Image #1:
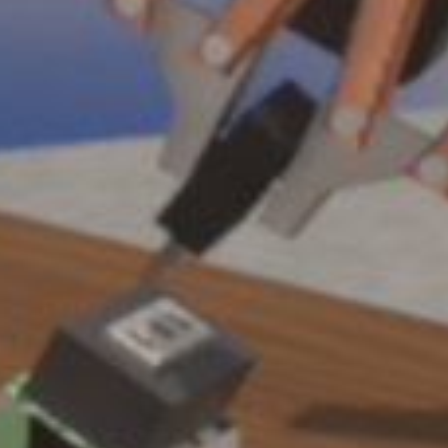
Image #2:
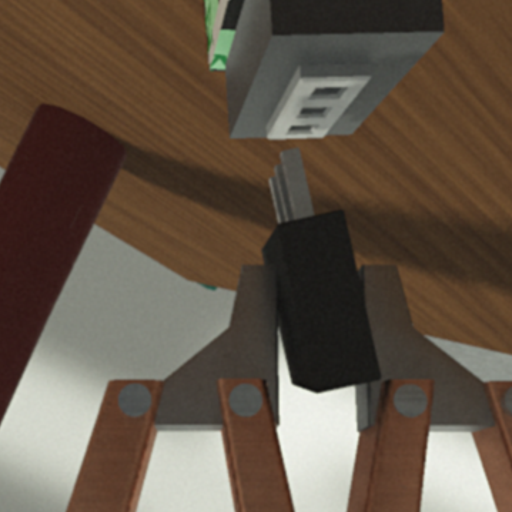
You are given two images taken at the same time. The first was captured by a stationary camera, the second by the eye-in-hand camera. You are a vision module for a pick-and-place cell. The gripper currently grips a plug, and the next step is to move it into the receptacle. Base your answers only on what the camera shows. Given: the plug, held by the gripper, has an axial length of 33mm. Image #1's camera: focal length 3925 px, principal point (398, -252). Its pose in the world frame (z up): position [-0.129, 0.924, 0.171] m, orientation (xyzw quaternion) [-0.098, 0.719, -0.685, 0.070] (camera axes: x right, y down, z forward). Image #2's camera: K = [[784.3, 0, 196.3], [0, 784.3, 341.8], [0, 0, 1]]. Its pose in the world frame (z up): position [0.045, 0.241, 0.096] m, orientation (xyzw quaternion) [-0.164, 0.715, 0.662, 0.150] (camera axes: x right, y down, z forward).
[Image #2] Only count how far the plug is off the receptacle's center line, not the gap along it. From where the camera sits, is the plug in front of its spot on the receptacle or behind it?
in front
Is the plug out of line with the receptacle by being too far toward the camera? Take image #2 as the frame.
Yes
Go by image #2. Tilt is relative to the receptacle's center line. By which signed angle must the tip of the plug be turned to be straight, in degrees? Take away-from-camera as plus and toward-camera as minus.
+3°
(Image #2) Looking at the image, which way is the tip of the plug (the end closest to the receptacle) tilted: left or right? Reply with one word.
left
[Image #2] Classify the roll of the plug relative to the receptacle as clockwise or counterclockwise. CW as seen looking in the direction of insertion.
Counterclockwise
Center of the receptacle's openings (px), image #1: (162, 329)
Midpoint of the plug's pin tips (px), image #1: (159, 268)
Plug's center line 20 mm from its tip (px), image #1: (238, 173)
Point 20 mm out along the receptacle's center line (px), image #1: (225, 221)
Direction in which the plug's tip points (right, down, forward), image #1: [-0.62, 0.75, 0.24]
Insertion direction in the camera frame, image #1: [-0.50, 0.85, 0.19]
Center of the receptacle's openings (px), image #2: (314, 112)
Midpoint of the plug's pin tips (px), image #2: (282, 165)
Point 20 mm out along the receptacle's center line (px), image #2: (323, 246)
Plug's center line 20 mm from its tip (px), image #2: (312, 298)
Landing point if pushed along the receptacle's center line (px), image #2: (279, 113)
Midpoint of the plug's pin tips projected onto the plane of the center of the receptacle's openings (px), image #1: (135, 309)
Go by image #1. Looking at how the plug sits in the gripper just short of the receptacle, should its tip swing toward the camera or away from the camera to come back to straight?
Its tip should swing 3° toward the camera.
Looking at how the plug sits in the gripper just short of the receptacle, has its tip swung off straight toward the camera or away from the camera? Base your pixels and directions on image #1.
Its tip has swung 3° away from the camera.
